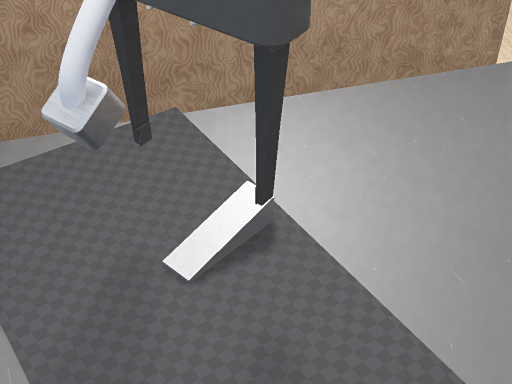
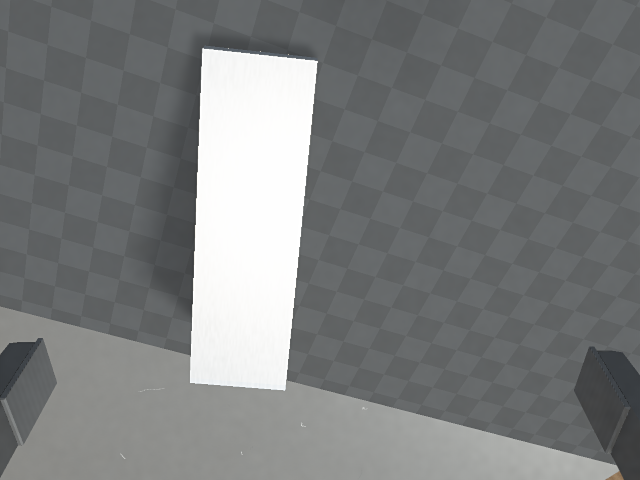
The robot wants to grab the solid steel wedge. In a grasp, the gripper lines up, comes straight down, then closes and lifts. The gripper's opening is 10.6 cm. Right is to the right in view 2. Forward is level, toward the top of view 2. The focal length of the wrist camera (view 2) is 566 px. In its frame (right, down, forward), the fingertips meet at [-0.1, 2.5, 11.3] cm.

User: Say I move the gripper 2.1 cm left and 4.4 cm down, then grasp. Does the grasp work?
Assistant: Yes.
